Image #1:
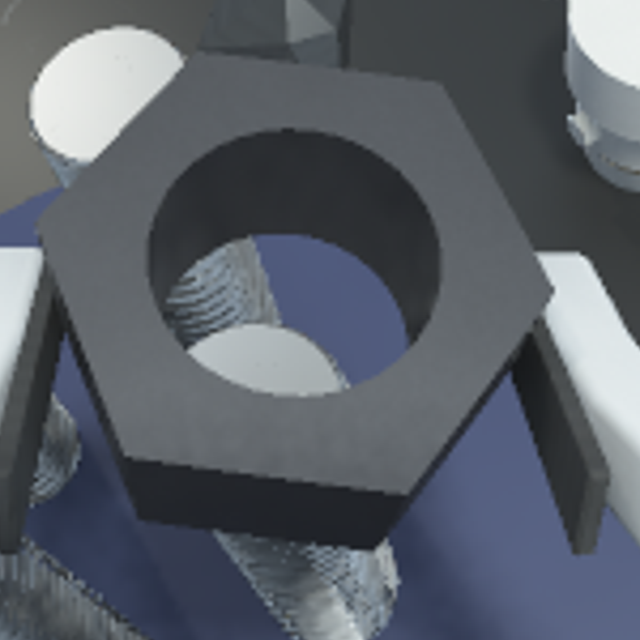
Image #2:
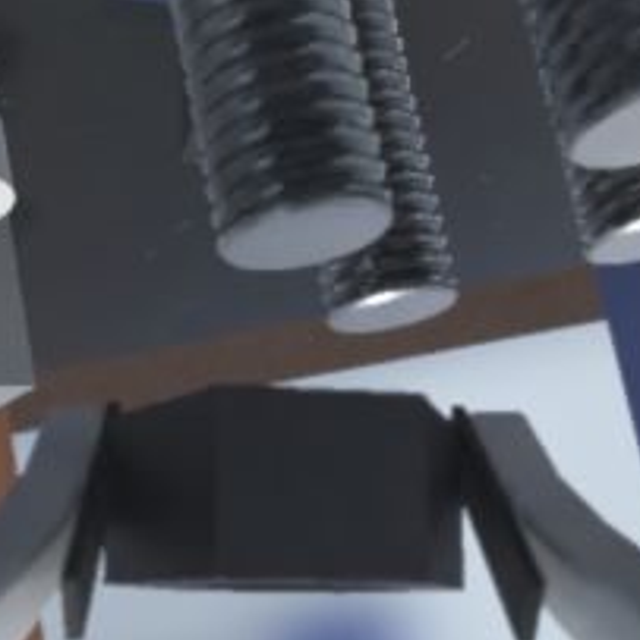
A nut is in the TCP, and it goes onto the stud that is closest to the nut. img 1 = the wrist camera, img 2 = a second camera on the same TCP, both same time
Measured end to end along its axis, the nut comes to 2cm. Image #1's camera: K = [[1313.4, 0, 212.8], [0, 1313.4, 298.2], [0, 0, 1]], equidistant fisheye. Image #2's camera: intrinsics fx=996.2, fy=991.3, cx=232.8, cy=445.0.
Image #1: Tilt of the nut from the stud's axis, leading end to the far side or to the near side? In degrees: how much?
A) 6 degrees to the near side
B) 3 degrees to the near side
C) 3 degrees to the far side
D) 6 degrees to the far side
D
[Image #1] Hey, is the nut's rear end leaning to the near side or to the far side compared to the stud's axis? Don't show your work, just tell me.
Near side
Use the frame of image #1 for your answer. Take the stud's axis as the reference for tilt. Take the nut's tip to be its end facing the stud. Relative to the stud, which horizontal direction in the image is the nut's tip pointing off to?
Left
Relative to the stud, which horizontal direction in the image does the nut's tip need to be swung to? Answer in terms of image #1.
Right
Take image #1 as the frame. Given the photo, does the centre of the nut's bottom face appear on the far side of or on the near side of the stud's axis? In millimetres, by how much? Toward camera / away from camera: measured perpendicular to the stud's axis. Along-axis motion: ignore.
Near side, 5 mm
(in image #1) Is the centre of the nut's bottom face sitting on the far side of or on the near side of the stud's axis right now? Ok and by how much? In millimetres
Near side, 5 mm
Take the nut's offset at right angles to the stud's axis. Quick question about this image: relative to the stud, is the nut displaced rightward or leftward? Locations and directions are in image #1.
It's displaced rightward.
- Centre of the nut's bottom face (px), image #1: [282, 347]
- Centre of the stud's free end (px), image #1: [249, 410]
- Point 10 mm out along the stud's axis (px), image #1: [233, 377]
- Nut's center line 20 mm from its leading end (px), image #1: [295, 257]
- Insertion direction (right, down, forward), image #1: [0.19, 0.43, 0.88]
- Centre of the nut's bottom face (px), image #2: [288, 422]
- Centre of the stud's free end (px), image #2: [307, 239]
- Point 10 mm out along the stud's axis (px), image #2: [322, 312]
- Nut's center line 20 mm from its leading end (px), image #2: [288, 584]
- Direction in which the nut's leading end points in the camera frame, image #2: [0.01, -0.98, 0.18]
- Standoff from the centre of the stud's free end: 24 mm
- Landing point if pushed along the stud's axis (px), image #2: [252, 241]
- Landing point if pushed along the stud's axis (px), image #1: [312, 430]
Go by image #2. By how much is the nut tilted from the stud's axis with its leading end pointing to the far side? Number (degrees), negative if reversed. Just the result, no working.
3
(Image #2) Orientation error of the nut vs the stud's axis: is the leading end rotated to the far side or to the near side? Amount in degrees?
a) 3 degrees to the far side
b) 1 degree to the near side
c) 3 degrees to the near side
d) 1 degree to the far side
a
